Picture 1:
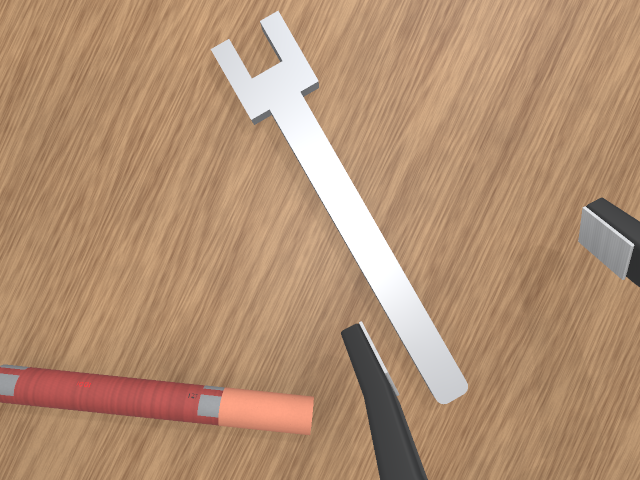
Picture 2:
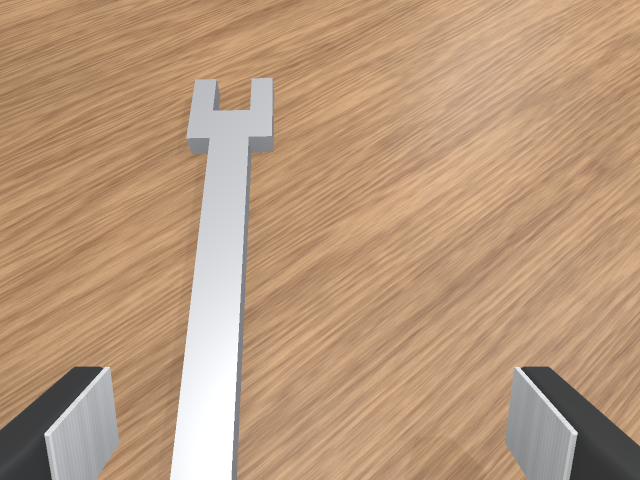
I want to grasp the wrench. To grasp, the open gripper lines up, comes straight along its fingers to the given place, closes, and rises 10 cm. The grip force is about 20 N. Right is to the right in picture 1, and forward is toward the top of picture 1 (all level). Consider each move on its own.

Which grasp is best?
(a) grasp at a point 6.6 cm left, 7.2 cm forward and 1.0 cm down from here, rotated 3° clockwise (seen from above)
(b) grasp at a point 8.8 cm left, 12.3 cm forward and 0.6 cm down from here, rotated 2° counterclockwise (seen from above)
(a)

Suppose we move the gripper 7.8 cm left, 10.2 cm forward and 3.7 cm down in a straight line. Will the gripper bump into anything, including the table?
Yes.

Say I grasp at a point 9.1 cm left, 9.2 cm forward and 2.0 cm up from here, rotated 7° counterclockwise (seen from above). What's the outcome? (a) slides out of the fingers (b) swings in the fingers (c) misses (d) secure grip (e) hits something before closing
c

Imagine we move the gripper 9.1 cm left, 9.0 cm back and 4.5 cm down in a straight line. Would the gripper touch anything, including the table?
Yes
